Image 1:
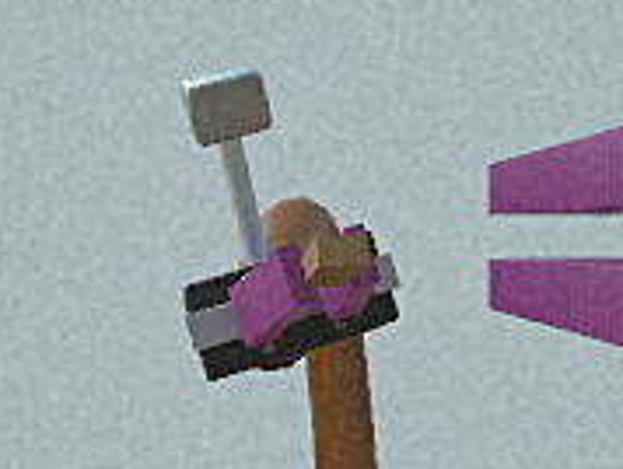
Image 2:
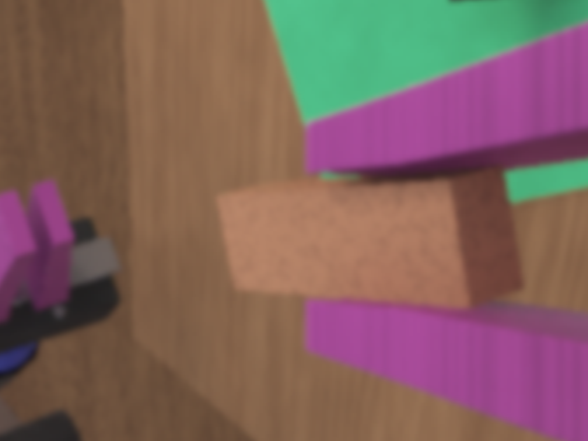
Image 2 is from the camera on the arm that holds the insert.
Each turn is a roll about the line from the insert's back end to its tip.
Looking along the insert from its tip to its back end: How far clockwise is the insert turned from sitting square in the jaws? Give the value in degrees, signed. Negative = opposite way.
13

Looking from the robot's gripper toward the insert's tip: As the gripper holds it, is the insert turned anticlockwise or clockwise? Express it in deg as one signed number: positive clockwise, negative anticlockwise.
-13

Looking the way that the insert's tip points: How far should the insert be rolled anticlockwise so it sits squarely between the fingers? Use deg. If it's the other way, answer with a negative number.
-13
